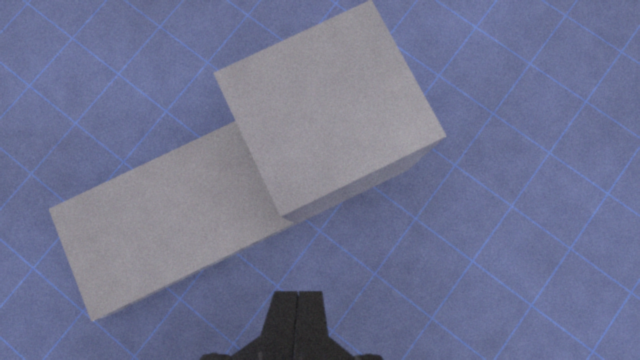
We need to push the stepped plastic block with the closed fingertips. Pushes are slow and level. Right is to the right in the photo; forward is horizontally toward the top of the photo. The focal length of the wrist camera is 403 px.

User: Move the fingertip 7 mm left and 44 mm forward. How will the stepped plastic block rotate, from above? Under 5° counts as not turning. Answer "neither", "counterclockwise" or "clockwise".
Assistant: neither

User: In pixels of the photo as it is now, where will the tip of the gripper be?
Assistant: [279, 171]
